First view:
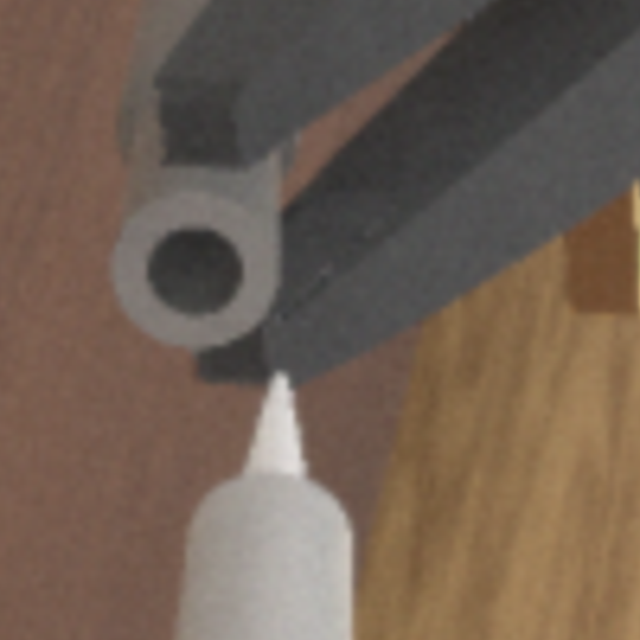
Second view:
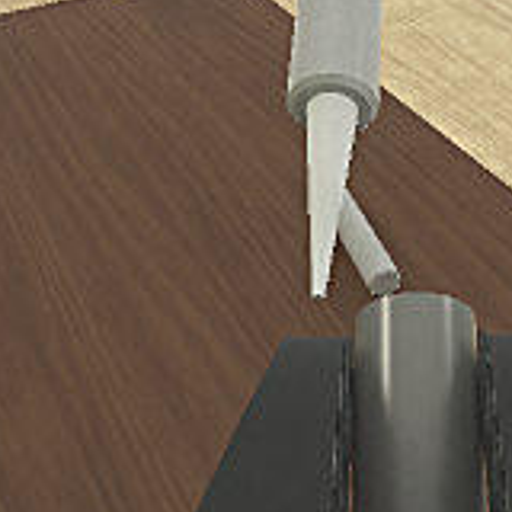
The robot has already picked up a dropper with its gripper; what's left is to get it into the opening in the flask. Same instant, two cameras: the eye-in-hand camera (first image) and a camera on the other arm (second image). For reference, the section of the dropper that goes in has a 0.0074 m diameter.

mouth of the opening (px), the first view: (195, 271)
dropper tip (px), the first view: (279, 381)
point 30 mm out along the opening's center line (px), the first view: (182, 414)
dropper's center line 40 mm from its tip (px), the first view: (266, 593)
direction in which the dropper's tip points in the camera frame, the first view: [0.04, -0.44, 0.90]
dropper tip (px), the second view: (318, 297)
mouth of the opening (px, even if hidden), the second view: (415, 322)
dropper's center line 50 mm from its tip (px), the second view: (339, 18)
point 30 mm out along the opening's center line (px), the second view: (412, 140)
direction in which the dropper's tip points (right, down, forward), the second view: [0.00, 0.78, -0.63]
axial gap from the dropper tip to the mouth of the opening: 0.02 cm
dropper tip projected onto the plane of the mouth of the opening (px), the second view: (318, 299)
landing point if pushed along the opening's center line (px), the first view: (279, 380)
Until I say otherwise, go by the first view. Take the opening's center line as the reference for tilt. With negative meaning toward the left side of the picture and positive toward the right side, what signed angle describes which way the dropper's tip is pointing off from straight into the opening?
+2°
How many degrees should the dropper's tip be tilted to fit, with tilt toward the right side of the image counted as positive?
-2°
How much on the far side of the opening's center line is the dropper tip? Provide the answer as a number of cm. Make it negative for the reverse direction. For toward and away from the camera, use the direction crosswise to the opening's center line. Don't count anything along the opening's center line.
1.08
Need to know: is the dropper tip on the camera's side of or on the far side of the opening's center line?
far side
